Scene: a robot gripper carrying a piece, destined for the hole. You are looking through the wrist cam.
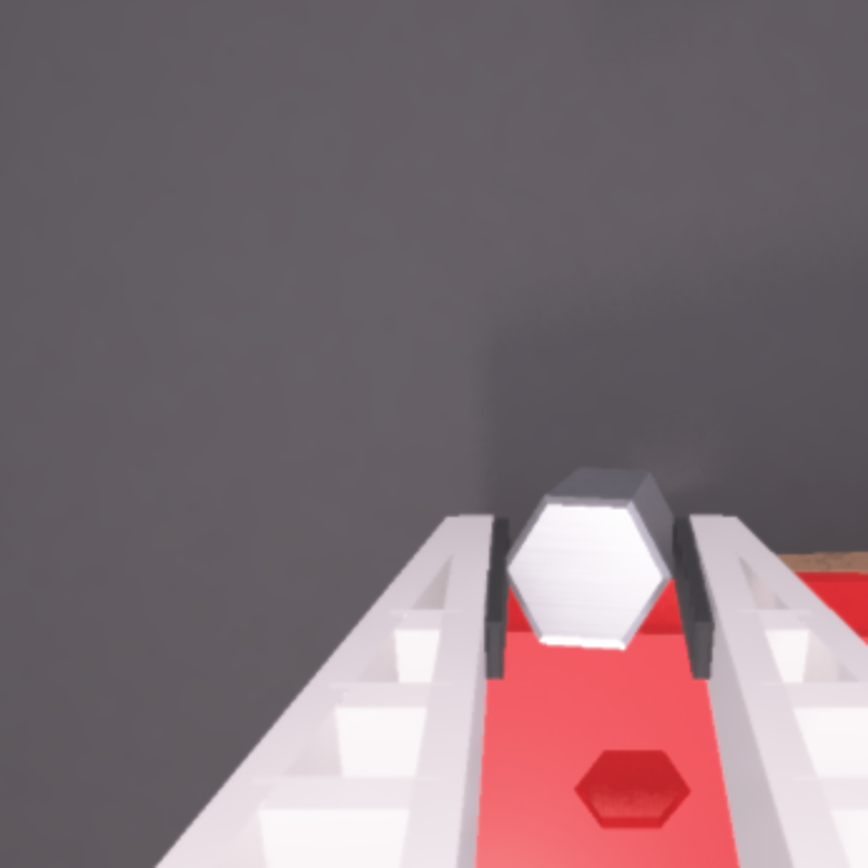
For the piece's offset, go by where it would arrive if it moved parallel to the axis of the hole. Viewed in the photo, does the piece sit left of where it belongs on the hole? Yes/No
Yes

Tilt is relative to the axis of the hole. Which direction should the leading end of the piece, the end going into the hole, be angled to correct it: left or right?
left

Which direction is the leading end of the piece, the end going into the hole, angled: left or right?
right

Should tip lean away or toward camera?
toward

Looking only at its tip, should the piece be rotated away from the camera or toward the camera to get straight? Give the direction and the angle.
Toward the camera, 21°

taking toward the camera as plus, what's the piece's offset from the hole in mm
+45.2 mm

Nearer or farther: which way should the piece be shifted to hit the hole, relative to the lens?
Farther

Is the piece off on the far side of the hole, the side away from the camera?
No
